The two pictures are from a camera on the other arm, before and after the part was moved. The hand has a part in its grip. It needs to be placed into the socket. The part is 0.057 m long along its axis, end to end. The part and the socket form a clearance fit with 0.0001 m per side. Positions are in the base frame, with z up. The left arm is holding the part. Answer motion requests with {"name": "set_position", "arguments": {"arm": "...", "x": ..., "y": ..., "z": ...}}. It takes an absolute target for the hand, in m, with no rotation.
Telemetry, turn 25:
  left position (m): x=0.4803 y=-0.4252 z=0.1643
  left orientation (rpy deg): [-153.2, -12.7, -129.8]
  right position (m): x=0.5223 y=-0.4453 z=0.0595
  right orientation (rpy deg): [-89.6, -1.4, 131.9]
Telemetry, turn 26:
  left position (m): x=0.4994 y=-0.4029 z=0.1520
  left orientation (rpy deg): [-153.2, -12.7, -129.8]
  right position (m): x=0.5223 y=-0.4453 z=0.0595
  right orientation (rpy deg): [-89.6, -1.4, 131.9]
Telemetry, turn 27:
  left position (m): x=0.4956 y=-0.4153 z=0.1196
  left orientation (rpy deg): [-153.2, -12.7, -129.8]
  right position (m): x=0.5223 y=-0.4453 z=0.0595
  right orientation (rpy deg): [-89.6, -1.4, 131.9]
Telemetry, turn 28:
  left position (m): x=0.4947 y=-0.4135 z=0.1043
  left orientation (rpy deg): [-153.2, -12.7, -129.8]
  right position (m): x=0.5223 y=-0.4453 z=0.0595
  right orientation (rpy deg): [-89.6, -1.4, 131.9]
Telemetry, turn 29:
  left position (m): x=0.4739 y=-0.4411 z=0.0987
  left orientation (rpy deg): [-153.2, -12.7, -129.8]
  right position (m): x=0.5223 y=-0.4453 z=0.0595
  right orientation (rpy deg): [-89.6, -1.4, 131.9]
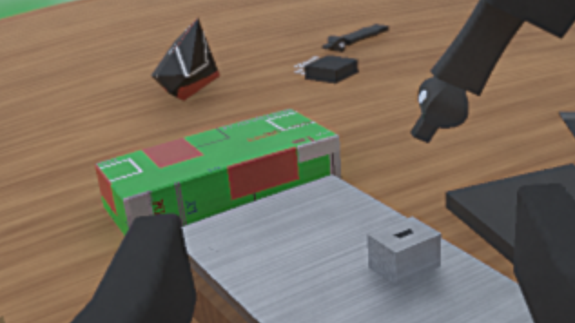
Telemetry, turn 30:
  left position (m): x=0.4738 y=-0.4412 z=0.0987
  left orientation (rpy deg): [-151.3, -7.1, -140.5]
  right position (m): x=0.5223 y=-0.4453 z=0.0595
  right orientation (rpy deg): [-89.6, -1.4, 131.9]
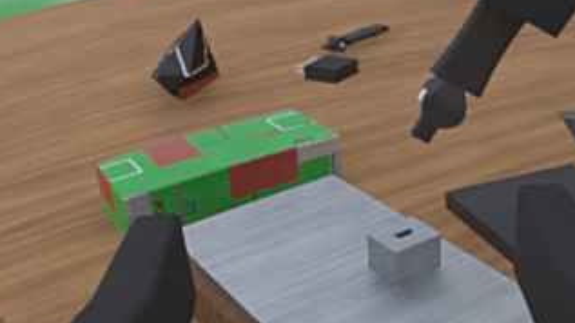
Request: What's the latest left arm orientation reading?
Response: [-151.3, -7.1, -140.5]
